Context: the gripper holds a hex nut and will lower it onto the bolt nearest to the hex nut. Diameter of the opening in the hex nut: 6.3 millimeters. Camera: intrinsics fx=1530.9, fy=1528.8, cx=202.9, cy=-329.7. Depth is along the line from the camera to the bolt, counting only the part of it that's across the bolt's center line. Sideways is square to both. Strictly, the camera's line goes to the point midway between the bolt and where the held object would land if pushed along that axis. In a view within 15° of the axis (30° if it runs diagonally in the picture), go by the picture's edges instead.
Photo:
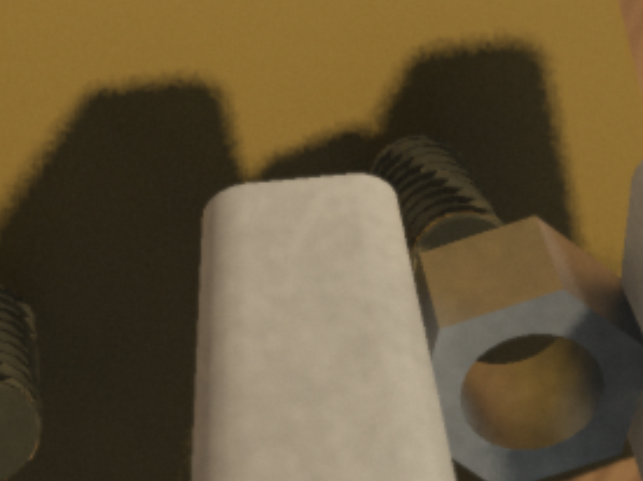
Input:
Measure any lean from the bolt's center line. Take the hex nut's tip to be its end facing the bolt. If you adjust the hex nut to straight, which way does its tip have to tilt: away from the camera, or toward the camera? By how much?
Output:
Away from the camera, 5 degrees
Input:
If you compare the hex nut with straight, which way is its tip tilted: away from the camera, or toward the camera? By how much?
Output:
Toward the camera, 5 degrees
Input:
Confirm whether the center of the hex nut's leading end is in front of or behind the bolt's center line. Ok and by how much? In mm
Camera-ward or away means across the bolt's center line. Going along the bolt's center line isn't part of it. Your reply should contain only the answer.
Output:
In front, 1.6 mm
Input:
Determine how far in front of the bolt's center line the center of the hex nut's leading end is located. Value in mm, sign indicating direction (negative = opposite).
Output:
+1.6
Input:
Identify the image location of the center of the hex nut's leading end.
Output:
(504, 309)
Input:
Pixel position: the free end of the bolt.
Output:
(463, 266)
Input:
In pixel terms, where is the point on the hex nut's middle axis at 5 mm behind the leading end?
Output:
(531, 390)
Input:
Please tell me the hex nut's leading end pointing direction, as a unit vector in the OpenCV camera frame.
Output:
[-0.05, -0.31, 0.95]
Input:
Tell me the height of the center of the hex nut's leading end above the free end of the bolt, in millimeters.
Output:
6.6 mm
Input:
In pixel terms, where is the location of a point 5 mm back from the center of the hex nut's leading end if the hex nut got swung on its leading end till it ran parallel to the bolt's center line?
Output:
(542, 375)
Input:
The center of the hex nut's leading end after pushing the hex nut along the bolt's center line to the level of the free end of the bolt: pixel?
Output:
(462, 234)
